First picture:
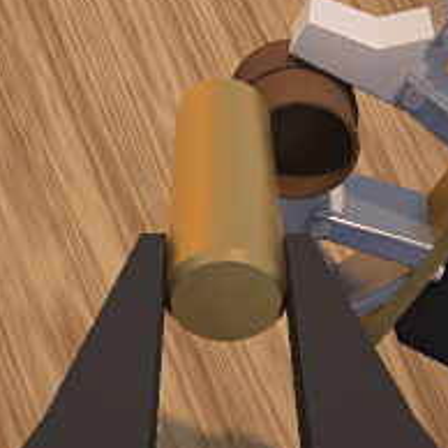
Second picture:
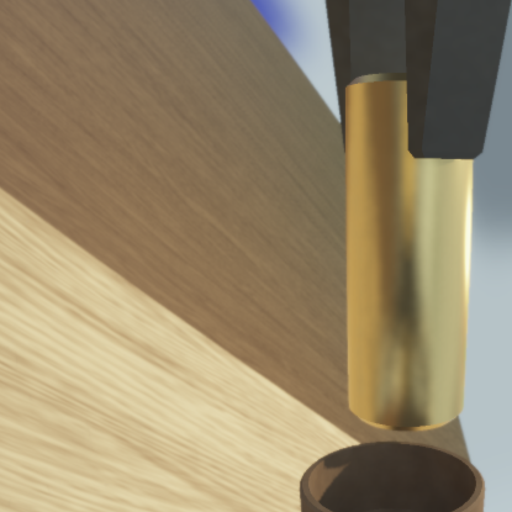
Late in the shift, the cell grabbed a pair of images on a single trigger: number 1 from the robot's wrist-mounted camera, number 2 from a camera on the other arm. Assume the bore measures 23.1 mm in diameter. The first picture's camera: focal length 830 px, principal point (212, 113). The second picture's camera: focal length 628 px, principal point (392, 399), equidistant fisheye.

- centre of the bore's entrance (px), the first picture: (298, 152)
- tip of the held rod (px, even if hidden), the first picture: (222, 116)
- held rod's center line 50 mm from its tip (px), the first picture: (226, 293)
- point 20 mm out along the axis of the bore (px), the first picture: (306, 212)
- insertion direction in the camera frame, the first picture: [0.01, -0.52, 0.85]
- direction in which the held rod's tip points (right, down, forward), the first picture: [0.00, -0.52, 0.85]
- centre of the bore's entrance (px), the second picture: (392, 479)
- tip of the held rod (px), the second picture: (406, 410)
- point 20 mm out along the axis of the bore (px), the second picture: (392, 337)
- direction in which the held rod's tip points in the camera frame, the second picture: [-0.01, 0.93, 0.37]
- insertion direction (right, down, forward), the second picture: [0.00, 0.93, 0.36]
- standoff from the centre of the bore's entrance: 2.5 mm
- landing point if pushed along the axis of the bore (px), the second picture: (406, 424)
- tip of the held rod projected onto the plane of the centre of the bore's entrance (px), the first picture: (222, 109)

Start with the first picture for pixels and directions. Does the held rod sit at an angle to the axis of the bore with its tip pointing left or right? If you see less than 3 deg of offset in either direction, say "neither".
neither

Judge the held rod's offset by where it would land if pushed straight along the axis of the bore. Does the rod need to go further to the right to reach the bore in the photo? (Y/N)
Y

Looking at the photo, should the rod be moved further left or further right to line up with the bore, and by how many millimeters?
Further right, 14.9 mm

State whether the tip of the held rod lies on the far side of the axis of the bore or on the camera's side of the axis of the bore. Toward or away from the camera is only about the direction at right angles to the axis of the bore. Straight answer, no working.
camera's side
